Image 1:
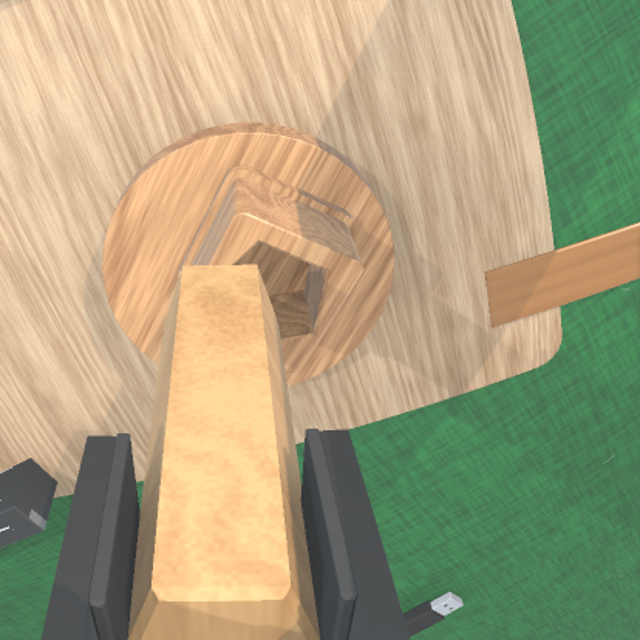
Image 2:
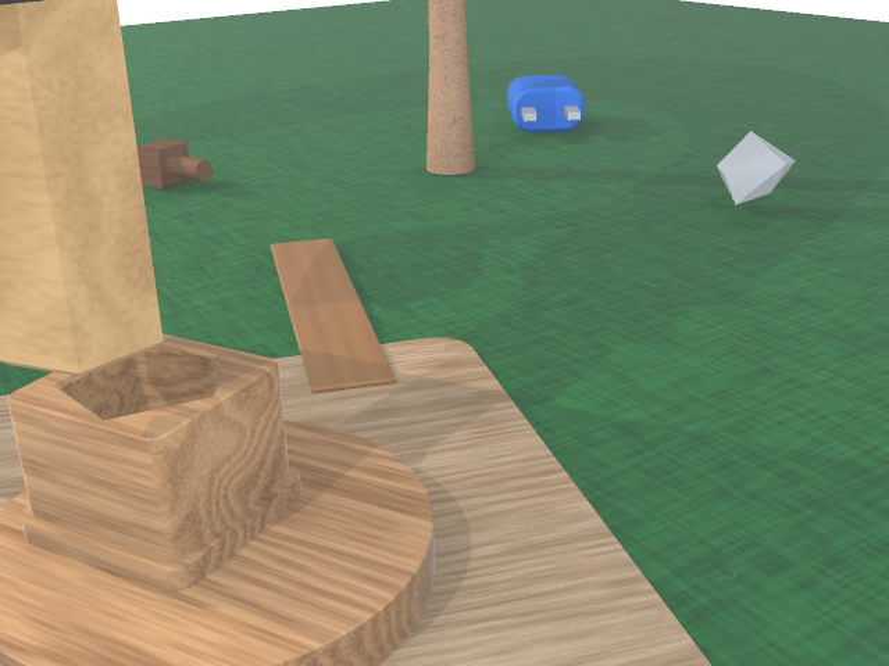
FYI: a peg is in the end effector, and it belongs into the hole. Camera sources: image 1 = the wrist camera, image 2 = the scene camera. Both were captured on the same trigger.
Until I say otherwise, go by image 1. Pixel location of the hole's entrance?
[270, 299]

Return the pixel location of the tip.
[220, 306]

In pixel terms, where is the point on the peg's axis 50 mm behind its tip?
[221, 464]

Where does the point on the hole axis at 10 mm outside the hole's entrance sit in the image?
[272, 321]

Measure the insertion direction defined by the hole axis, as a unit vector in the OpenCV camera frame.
[0.00, -0.40, 0.92]

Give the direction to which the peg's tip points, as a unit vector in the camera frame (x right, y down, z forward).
[-0.01, -0.41, 0.91]

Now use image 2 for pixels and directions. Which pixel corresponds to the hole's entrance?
[146, 378]

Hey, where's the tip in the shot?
[84, 347]

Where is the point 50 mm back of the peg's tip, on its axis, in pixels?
[33, 43]

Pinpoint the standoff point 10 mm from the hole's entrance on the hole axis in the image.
[138, 328]

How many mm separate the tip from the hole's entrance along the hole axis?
11.5 mm

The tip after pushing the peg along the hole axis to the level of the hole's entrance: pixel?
[95, 408]

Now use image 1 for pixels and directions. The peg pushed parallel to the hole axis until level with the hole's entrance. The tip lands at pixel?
[221, 281]

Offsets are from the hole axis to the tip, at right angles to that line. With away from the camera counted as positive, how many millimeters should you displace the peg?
5.7 mm

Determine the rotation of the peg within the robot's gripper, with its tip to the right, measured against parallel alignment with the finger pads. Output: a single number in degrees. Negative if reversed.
1

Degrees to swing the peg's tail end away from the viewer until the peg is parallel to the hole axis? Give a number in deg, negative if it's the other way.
0

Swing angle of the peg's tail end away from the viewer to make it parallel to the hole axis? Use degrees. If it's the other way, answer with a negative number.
0

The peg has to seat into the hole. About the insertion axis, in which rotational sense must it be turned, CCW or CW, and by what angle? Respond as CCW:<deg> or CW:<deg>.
CW:26

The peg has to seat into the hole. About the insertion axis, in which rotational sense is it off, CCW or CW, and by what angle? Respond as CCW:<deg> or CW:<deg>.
CCW:26

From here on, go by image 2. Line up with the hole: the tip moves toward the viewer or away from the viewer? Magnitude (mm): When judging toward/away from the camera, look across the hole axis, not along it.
away, 8.9 mm

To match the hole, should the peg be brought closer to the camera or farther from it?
Farther
